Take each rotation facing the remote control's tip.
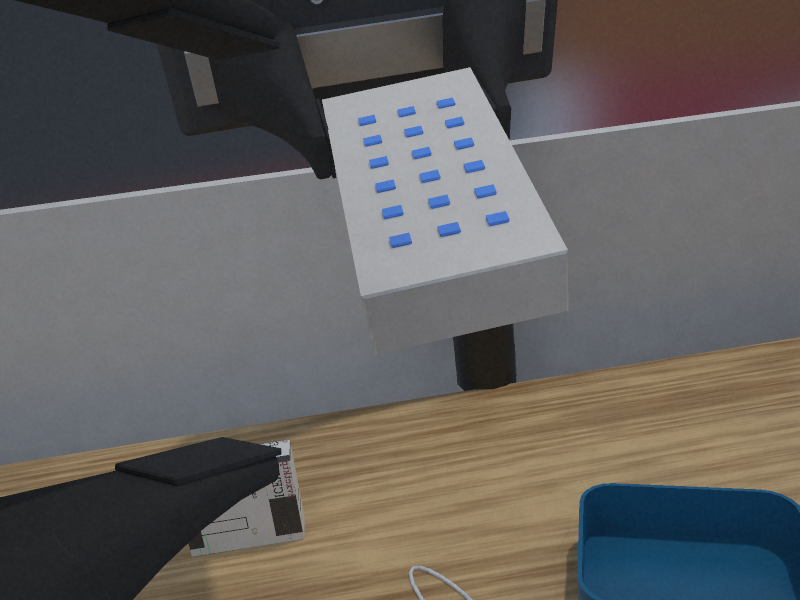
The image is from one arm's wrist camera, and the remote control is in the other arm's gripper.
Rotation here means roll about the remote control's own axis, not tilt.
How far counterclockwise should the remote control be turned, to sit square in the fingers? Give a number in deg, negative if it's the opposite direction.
-5
